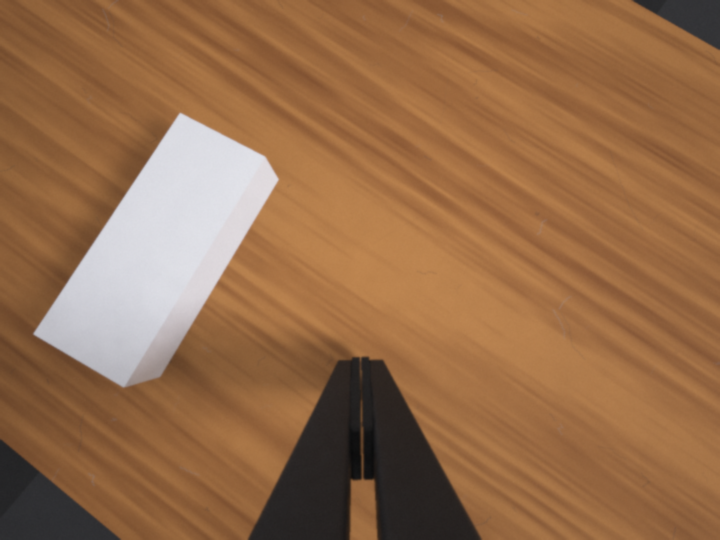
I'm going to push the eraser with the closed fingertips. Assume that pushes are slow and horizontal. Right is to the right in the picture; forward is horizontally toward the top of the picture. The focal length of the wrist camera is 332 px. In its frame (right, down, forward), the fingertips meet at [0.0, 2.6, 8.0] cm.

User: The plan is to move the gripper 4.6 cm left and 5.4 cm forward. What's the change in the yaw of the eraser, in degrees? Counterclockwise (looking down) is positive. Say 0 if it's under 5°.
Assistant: 41
